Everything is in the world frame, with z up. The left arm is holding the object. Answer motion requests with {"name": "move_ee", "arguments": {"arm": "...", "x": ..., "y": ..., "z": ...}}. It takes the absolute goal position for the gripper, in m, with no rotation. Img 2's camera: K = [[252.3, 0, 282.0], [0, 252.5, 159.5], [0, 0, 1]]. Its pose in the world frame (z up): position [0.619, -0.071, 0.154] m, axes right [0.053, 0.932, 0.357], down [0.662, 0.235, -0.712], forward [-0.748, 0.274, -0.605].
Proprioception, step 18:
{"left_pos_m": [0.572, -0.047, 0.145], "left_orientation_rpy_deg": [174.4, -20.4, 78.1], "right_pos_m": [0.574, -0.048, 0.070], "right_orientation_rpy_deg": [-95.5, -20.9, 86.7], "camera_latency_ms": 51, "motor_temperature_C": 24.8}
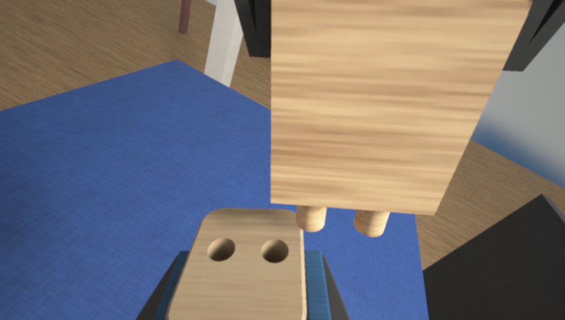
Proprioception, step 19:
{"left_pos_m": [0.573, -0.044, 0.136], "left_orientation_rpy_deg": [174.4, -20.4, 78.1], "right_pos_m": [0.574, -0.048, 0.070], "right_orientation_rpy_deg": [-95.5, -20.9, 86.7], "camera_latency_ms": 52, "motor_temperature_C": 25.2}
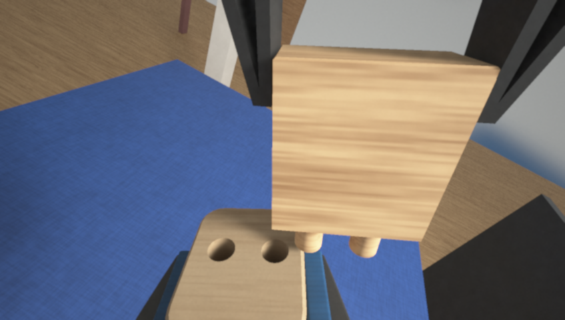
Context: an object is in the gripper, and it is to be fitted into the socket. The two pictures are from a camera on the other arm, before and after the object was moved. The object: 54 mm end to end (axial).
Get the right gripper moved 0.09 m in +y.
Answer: {"name": "move_ee", "arguments": {"arm": "right", "x": 0.574, "y": 0.042, "z": 0.070}}
